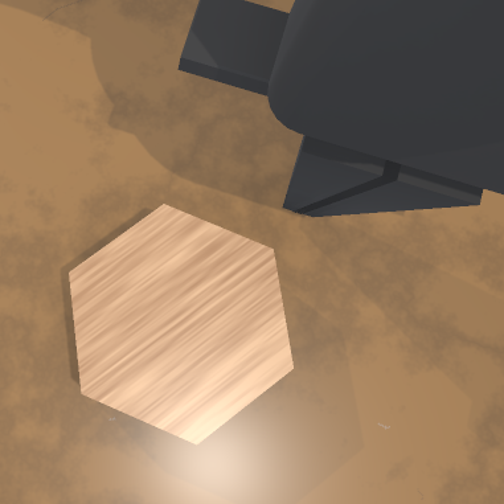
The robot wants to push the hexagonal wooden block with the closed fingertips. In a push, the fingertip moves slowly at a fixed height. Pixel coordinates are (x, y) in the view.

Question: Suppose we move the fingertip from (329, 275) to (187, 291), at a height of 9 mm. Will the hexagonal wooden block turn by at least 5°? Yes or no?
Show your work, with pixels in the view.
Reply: In the view, it goes mostly left.
The center of mass is at (175, 323).
The push's line passes above the center of mass.
Pushing left, above the center of mass, turns it counterclockwise.
Answer: Yes
